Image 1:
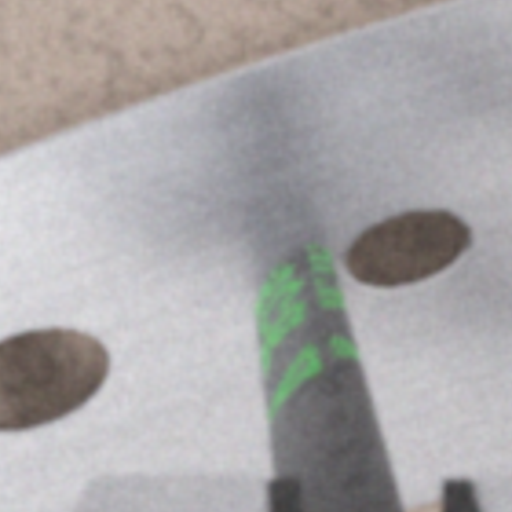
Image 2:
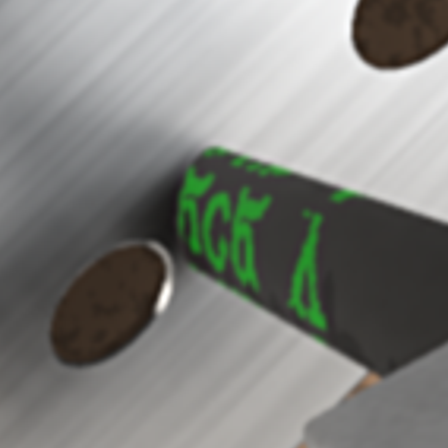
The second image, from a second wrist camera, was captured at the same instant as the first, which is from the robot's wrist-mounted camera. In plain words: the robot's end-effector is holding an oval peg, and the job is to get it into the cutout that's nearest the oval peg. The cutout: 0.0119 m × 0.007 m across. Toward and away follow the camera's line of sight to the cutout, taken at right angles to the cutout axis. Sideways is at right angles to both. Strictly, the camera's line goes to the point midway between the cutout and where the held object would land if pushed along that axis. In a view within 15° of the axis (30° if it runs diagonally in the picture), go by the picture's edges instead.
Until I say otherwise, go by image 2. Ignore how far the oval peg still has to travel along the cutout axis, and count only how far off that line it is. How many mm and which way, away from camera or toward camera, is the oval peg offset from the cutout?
3.0 mm away from the camera.

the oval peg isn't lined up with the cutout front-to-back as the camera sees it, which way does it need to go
forward, toward the camera

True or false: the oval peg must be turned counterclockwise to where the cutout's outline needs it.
False

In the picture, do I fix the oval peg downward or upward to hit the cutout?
Fix it downward in the picture.

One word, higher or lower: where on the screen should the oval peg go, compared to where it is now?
lower
